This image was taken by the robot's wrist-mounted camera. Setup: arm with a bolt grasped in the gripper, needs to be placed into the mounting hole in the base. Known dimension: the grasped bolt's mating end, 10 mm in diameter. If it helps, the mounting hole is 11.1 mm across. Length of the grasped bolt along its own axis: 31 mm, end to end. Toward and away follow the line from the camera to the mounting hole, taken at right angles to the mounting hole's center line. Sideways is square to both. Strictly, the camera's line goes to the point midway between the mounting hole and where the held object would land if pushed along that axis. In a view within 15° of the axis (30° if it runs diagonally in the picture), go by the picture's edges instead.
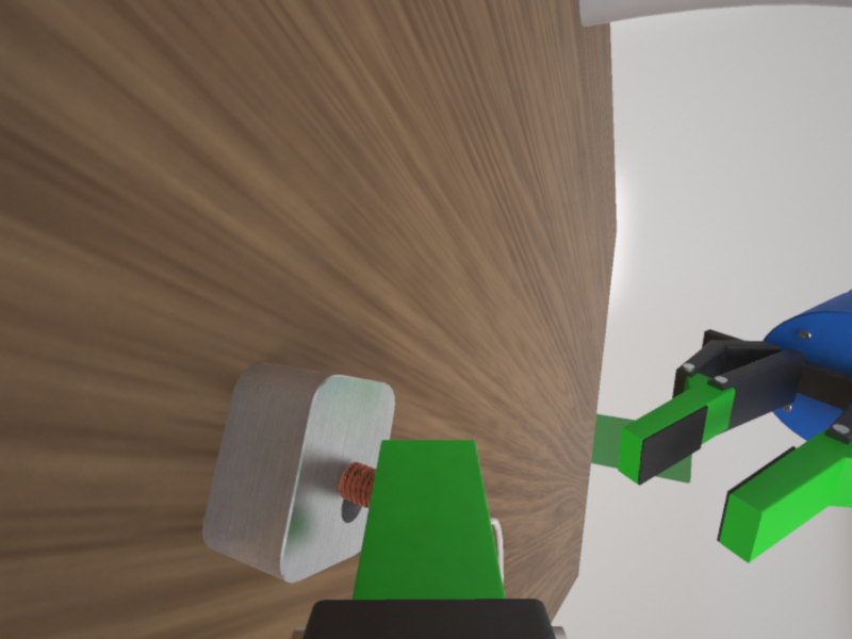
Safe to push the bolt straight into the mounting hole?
Not yet. Tilt the bolt's rear end 5° up in the image and 3° closer to the camera, pivoting on its leading end. Move the bolt 5.1 mm down in the image and 6.6 mm farther from the camera. Then guide it straight in.
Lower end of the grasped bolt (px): [349, 479]
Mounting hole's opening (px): [353, 501]
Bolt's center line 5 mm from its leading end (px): [365, 485]
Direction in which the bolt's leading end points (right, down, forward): [-0.89, -0.17, 0.42]
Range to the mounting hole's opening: 13.3 cm
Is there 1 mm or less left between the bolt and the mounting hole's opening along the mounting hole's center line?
Yes
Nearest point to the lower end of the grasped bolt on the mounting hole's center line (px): [355, 502]
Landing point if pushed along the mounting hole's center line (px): [347, 478]
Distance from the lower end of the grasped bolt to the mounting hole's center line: 8.3 mm
